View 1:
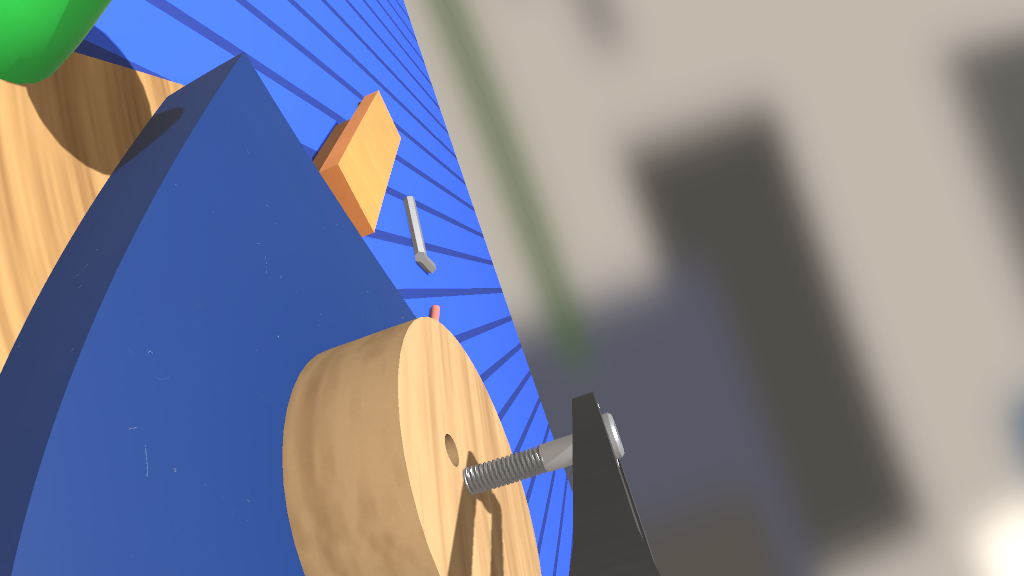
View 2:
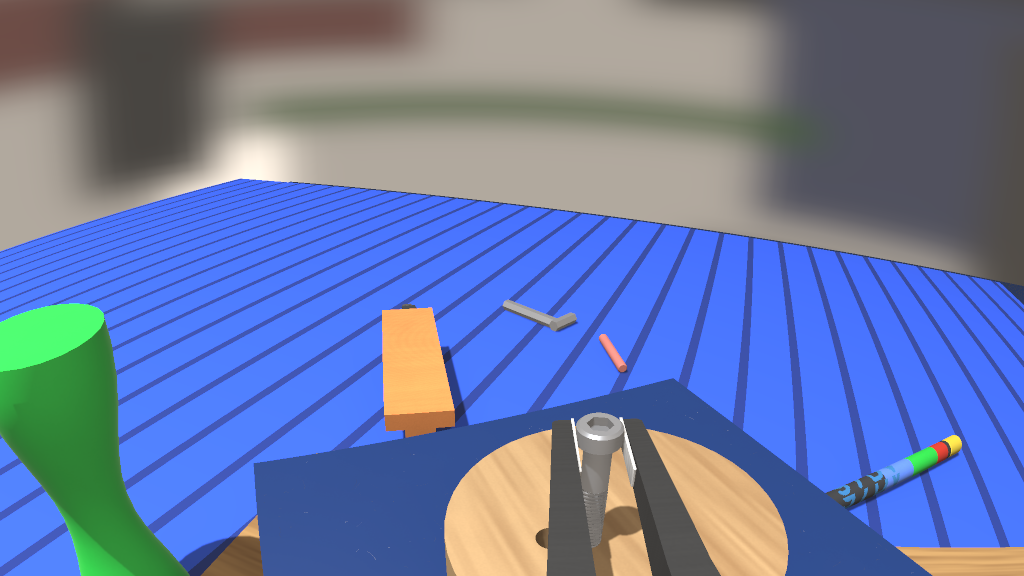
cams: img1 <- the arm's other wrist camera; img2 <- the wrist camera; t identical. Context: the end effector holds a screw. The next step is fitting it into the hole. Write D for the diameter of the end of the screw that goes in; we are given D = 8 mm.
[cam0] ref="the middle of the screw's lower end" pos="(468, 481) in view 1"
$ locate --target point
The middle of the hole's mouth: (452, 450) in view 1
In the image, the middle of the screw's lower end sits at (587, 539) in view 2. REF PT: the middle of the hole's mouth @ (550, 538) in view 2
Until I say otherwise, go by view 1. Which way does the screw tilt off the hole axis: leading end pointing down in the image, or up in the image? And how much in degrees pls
0.9° down

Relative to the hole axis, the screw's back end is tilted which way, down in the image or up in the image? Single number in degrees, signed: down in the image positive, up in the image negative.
-0.9

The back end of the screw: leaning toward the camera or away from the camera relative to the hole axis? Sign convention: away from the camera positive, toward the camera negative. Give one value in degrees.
-0.6

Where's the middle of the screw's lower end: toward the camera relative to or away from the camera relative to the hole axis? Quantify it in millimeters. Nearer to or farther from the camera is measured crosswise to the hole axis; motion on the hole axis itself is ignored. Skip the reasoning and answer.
5.6 mm away
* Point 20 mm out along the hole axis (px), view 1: (523, 428)
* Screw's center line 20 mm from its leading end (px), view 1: (538, 460)
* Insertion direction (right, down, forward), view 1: [-0.94, 0.33, 0.12]
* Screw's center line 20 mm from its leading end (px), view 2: (593, 489)
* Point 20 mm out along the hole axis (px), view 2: (555, 488)
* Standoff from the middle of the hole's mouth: 0.2 mm
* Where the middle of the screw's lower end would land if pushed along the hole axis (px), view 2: (587, 540)
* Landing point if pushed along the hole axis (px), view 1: (467, 481)

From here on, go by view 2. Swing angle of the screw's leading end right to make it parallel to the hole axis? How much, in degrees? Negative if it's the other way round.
-1.1
